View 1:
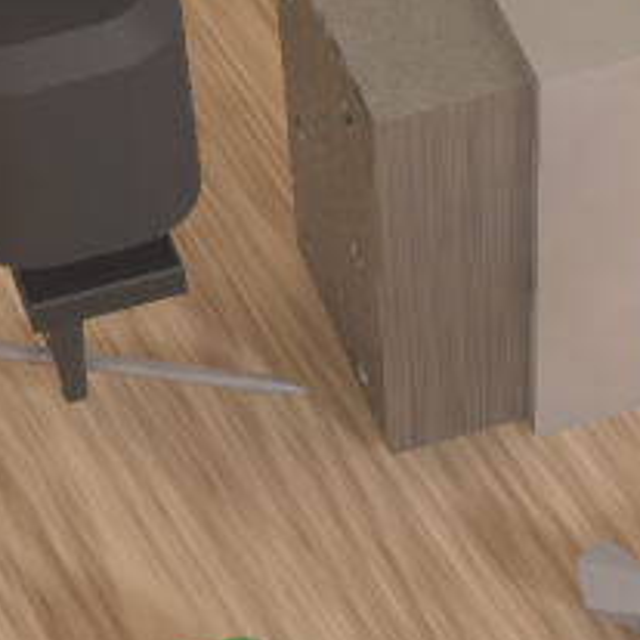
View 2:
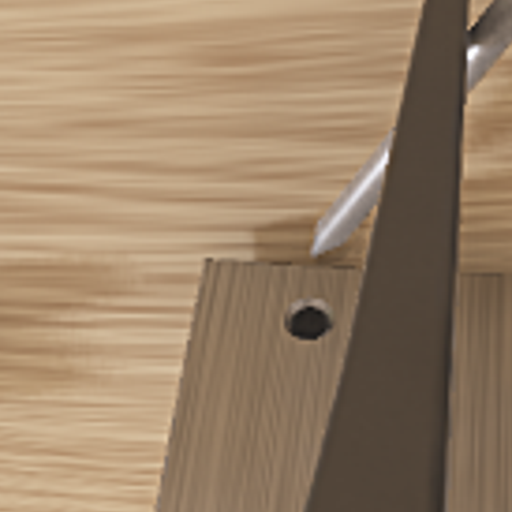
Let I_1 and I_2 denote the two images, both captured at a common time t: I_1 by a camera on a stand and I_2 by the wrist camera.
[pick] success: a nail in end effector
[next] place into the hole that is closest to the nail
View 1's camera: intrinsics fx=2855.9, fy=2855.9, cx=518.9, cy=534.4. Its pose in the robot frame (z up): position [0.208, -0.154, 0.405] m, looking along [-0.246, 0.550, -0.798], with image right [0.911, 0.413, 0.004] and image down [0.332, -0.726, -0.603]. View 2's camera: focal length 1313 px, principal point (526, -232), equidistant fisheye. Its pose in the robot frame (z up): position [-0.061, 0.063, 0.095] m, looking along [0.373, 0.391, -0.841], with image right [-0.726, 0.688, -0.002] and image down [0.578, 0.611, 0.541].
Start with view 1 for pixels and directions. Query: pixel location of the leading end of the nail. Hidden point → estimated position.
(307, 390)

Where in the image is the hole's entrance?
(363, 372)

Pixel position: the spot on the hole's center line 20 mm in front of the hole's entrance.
(257, 401)

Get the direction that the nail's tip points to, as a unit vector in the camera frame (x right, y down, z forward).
[0.99, 0.13, -0.02]

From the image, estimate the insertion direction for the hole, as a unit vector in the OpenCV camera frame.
[0.94, -0.27, 0.21]

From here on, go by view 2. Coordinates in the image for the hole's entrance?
(309, 319)

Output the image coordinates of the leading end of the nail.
(313, 253)

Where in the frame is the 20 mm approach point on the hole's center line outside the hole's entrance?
(292, 215)

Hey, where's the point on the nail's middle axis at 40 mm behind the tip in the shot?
(478, 51)

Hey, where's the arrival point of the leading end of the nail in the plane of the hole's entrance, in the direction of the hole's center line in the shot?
(321, 305)

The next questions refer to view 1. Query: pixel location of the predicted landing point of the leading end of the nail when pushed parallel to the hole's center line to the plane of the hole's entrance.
(361, 375)

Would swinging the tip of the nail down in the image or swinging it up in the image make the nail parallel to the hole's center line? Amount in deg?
up, 23°

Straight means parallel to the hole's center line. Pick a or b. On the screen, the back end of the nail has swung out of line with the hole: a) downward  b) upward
b

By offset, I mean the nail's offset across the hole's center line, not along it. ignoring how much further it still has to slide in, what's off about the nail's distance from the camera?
it's too far

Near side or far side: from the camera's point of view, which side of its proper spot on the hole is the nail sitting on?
Far side

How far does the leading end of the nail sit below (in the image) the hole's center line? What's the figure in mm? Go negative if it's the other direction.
0.4

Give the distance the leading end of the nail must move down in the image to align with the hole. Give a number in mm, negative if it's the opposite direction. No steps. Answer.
-0.4

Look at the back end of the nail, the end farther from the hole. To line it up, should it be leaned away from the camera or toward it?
Toward it

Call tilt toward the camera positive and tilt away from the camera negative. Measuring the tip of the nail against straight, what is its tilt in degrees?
+15°
